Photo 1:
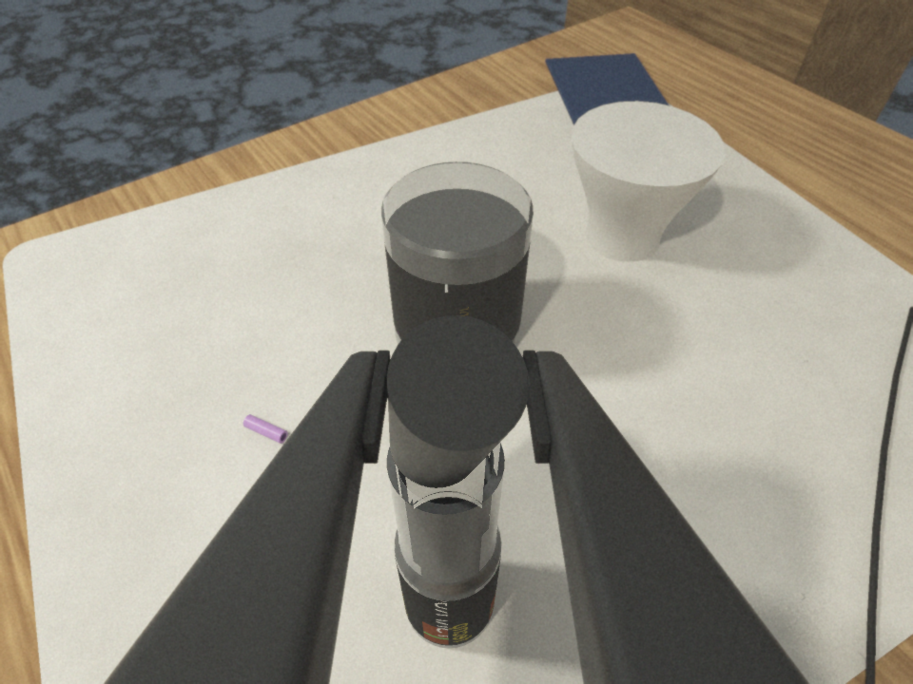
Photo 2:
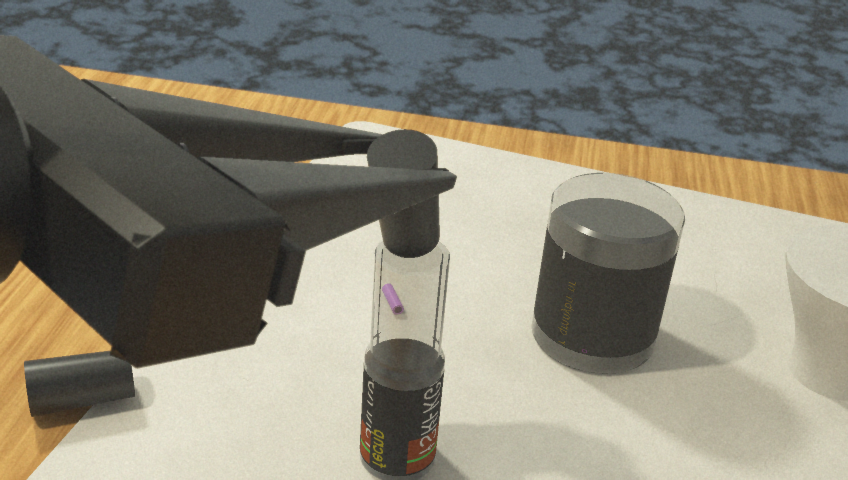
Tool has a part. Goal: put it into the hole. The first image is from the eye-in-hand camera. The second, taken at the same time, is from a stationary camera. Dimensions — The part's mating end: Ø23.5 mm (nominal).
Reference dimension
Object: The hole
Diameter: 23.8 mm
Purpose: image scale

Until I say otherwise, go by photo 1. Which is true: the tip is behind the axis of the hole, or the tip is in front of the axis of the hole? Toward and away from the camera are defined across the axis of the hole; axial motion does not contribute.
Behind
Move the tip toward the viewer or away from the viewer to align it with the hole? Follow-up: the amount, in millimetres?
Toward, 1 mm
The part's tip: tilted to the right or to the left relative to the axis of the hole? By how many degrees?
Left, 6.0°
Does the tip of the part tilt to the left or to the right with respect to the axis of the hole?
Left
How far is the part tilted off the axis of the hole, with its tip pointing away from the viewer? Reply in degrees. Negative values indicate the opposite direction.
17.5
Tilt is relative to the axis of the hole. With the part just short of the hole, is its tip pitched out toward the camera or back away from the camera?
Back away from the camera
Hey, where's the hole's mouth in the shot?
(445, 459)
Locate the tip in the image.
(436, 441)
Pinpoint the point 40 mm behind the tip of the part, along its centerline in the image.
(456, 388)
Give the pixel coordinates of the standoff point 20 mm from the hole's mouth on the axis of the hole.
(444, 414)
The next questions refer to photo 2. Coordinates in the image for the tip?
(411, 235)
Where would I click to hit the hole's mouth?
(412, 254)
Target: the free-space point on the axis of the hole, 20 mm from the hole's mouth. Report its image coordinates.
(415, 209)
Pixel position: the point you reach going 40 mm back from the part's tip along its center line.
(403, 162)
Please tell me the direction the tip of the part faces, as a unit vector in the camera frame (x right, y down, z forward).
[0.06, 0.64, 0.77]
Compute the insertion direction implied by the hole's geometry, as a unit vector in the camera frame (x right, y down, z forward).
[-0.07, 0.83, 0.55]
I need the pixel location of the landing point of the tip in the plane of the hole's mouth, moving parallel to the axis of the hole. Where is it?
(410, 251)
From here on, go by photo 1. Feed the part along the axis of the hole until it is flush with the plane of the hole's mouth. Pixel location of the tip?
(436, 456)
